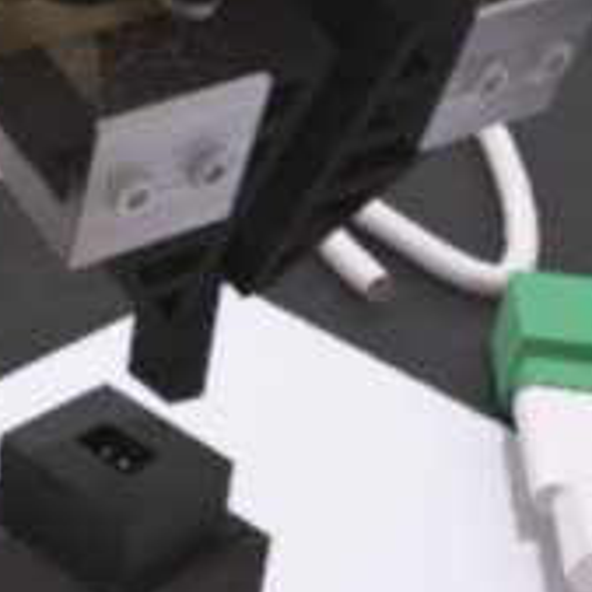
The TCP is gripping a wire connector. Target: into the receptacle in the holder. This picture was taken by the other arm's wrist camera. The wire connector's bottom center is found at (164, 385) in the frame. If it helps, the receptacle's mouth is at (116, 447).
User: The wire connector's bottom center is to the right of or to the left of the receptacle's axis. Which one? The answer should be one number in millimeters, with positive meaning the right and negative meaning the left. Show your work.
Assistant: Bottom at (164, 385), receptacle at (116, 447)
Gap along the axis ≈ 9.9 mm
Pushed straight in, it lands at (156, 454)
Its miss has a component of 40.5 px to the right
Scale that way ≈ 8.34 px/mm
Offset = 40.5 / 8.34 = 4.9 mm
Answer: 4.9
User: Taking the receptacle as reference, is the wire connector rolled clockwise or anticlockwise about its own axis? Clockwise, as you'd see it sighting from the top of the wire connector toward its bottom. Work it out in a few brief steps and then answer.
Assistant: Across its bottom, its midline runs from (145, 390) to (183, 381)
Matched to the receptacle, that would run from (148, 392) to (180, 379)
So it's rolled about 12° clockwise
Answer: Clockwise
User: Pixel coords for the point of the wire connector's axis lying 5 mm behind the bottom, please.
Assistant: (170, 347)
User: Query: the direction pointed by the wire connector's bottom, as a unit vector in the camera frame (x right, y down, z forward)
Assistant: [-0.10, 0.84, 0.54]
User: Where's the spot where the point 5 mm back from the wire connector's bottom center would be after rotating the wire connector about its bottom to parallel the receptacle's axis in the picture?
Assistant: (168, 349)
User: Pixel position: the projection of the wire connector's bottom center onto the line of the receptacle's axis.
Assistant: (123, 378)
